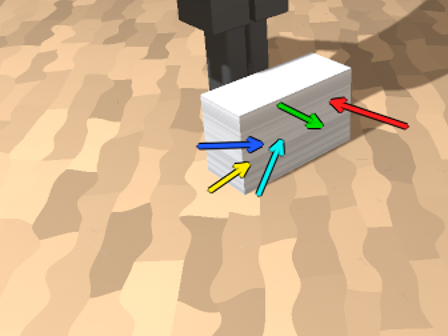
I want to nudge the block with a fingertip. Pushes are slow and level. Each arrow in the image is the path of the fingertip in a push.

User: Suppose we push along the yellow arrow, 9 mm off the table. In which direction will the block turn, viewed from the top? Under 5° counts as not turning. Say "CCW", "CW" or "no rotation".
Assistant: no rotation
